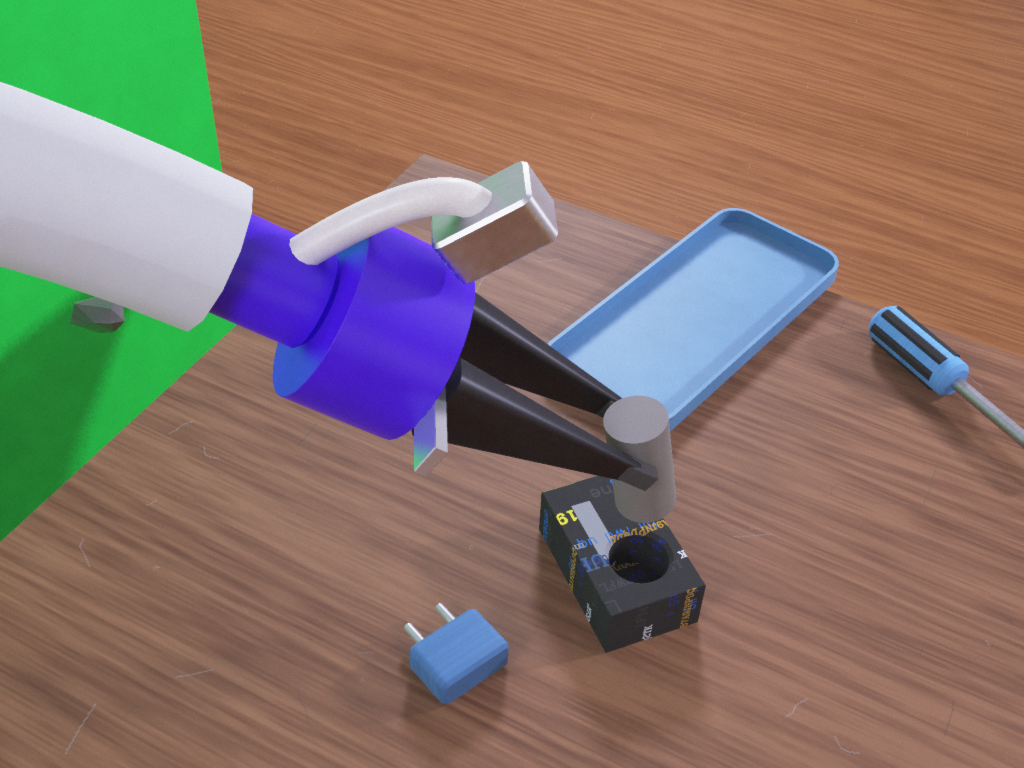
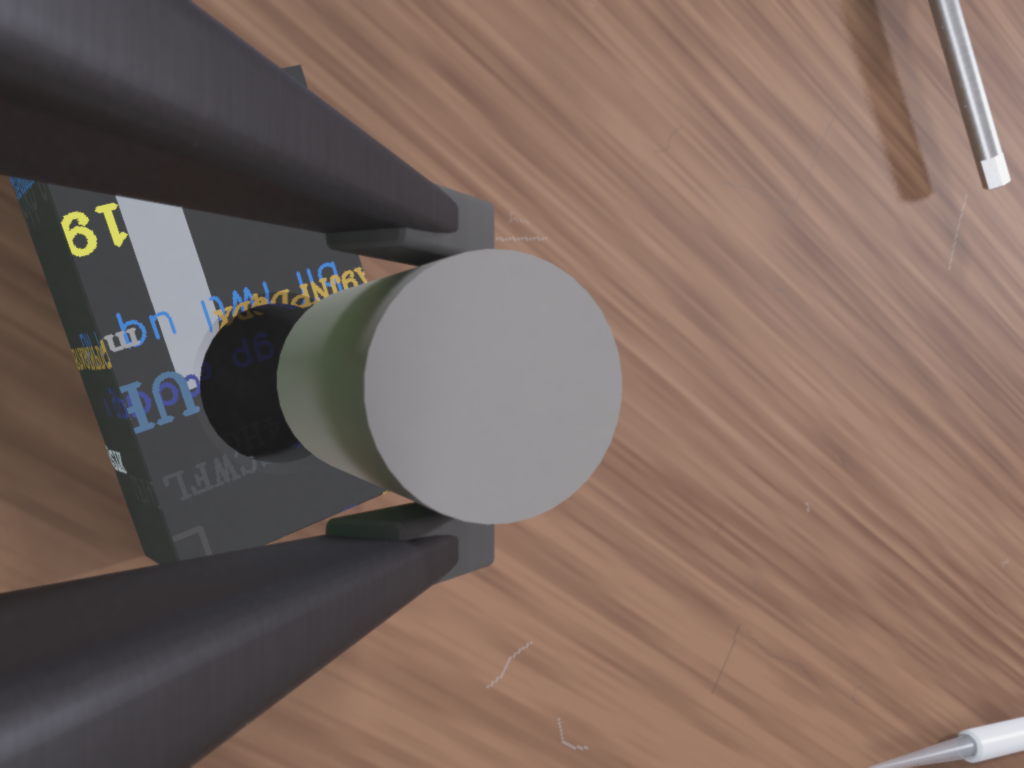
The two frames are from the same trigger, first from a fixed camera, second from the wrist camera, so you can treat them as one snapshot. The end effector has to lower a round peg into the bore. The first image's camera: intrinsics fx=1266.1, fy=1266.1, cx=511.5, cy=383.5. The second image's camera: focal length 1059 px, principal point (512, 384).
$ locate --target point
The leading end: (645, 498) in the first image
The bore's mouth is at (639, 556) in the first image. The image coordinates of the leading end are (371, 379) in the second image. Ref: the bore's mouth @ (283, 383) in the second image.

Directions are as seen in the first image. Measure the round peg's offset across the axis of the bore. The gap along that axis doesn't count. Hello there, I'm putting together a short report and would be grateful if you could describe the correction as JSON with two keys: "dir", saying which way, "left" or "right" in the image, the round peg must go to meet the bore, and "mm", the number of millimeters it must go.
{"dir": "right", "mm": 1.2}
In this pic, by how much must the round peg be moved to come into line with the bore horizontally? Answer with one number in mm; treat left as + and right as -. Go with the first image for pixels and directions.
-1.2 mm
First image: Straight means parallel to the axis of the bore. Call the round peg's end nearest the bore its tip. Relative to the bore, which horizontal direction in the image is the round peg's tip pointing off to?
Right
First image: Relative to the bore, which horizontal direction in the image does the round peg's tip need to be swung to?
Left
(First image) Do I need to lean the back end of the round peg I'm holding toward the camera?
No.
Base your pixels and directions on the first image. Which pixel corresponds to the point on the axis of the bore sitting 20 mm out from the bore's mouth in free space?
(643, 530)
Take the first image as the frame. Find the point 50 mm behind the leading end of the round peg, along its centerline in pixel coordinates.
(636, 427)
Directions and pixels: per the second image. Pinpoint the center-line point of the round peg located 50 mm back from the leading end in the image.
(481, 385)
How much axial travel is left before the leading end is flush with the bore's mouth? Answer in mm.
42.4 mm
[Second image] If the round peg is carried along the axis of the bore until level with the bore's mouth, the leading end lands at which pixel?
(278, 379)
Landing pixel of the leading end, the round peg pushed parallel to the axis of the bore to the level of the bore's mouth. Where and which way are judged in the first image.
(636, 555)
